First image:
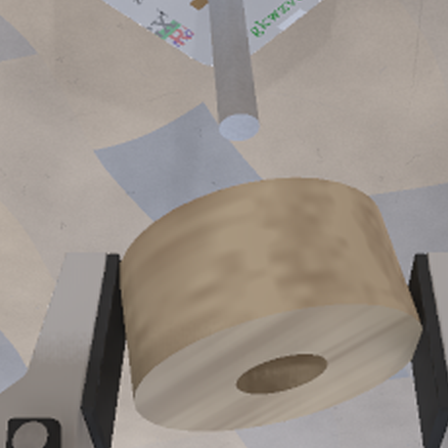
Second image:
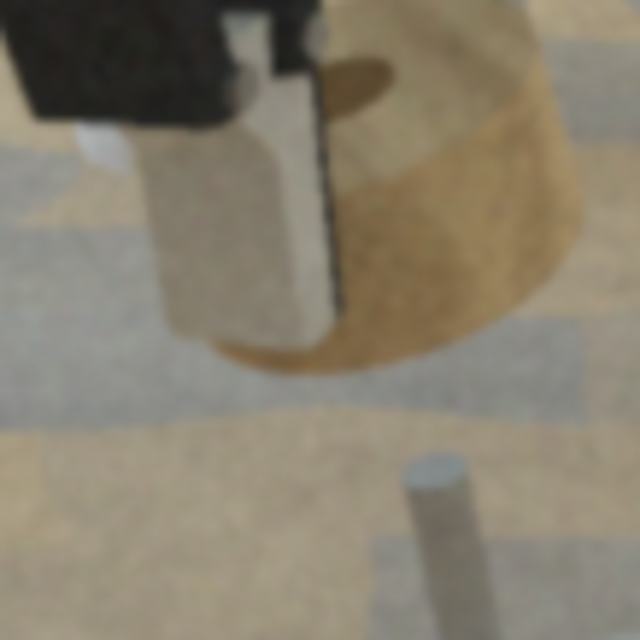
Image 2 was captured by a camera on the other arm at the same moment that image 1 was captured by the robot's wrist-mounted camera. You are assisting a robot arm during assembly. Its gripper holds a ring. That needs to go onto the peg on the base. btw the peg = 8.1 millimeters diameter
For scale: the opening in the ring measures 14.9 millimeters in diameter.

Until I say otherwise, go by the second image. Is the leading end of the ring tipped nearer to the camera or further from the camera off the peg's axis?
Further

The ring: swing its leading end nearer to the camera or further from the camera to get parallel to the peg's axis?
Nearer

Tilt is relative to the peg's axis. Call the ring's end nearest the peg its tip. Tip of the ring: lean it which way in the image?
Left

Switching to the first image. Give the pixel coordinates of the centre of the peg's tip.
(239,127)

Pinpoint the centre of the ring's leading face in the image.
(253,254)

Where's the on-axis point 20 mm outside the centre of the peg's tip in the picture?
(248,209)

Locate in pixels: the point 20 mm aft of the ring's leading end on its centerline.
(279,364)

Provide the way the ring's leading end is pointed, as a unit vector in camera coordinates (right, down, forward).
[-0.22, -0.76, 0.62]

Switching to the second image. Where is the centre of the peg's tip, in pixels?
(434,470)

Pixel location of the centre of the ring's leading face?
(387,253)

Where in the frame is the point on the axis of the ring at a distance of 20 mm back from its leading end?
(336,103)

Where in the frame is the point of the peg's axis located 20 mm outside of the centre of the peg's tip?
(403,325)

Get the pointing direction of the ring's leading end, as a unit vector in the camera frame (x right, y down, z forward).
[0.21, 0.81, 0.55]

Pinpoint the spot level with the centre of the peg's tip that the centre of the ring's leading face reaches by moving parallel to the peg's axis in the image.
(432,470)

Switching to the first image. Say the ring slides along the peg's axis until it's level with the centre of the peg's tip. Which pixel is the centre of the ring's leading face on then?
(239,128)
